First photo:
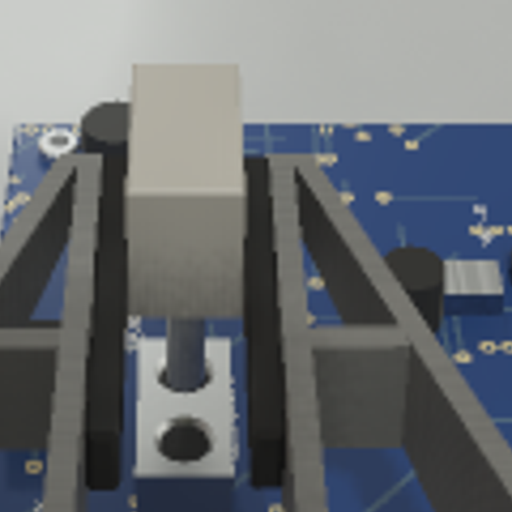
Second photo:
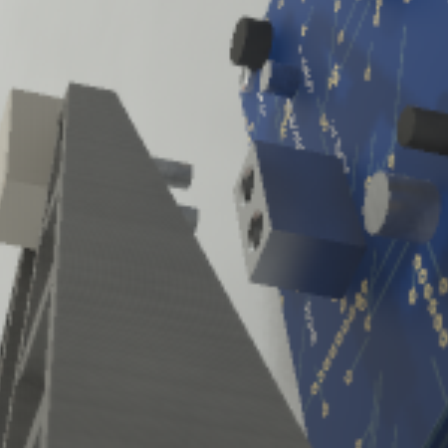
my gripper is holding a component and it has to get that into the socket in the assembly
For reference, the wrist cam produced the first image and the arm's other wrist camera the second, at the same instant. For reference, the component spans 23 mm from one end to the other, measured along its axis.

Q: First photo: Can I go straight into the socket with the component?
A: Yes. It's lined up and straight, so guide it straight in.
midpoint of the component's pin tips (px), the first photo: x=185, y=344
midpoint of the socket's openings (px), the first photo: x=184, y=404
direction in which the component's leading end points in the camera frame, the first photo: [-0.01, 0.88, 0.48]
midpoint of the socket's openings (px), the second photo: x=251, y=208
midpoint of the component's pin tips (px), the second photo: x=191, y=198
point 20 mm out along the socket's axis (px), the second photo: x=89, y=176
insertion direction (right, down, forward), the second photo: [0.97, 0.22, 0.14]
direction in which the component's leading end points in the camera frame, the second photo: [0.97, 0.22, 0.14]
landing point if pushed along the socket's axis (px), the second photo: x=251, y=210
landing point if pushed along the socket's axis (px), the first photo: x=185, y=408
